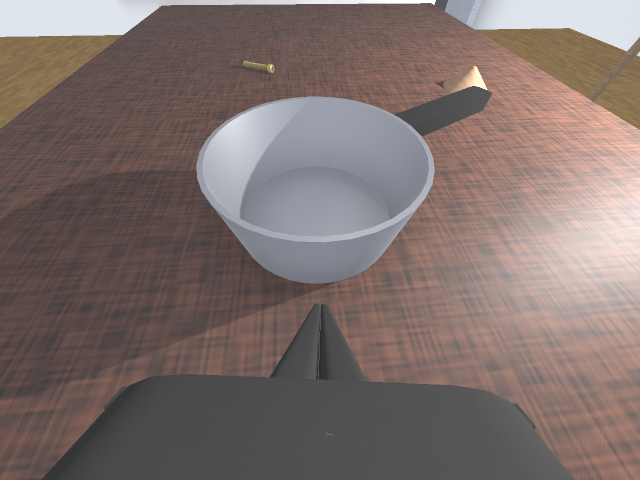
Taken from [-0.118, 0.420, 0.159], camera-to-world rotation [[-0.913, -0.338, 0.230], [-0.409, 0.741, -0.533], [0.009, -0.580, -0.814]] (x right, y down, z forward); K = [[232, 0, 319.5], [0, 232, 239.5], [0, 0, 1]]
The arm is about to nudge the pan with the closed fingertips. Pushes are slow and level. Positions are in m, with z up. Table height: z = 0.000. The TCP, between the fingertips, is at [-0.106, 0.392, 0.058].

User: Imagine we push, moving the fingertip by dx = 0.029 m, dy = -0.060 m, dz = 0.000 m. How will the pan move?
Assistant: It slides along with almost no turn.

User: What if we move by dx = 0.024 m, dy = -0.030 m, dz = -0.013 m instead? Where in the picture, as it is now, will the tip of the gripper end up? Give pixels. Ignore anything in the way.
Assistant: [302, 260]

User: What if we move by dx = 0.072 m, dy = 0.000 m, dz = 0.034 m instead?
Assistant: [149, 213]
